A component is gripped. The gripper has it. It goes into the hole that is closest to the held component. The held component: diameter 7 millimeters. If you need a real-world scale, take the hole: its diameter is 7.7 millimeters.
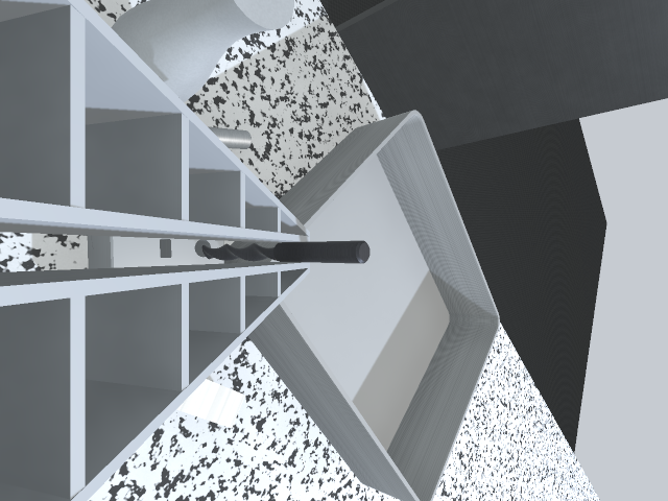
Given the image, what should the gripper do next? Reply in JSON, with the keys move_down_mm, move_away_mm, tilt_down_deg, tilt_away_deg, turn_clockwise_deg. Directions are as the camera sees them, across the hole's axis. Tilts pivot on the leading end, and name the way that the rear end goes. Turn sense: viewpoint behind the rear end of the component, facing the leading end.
{"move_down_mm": -1.8, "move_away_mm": -0.6, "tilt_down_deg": -2, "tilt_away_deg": -2, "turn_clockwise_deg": 0}
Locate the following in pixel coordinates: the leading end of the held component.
x=206, y=252
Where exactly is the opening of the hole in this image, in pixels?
x=203, y=248
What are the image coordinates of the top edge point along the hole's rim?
x=202, y=239
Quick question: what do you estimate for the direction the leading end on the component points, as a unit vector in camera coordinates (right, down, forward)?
[-0.76, 0.00, 0.65]
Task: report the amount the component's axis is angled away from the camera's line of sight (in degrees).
33°
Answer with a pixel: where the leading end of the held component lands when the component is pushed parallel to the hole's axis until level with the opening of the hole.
x=204, y=252
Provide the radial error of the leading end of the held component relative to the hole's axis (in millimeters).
2 mm
